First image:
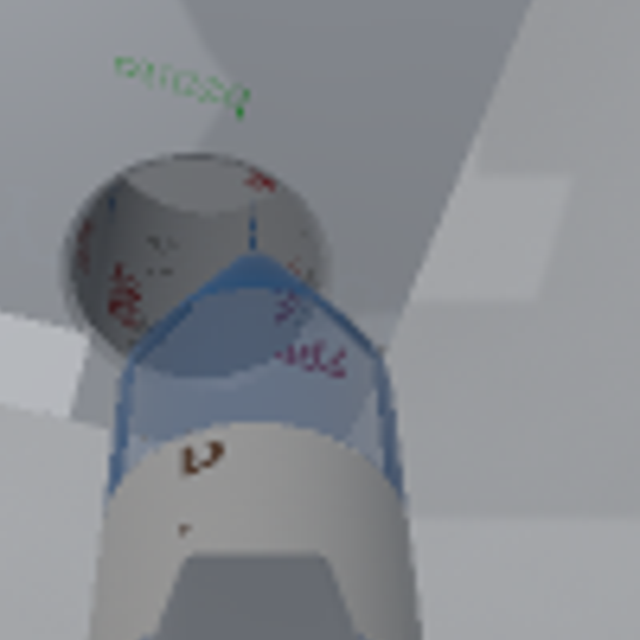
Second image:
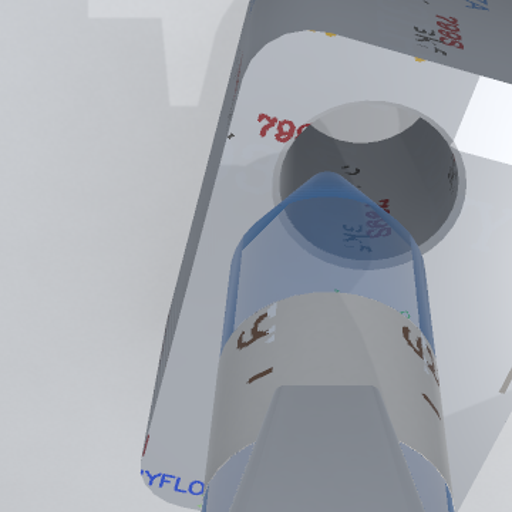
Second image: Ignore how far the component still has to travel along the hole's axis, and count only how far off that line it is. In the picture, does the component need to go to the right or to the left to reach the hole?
It needs to go to the right.
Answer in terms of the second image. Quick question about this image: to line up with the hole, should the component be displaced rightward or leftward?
It should be displaced rightward.
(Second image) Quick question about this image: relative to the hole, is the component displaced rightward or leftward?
It's displaced leftward.
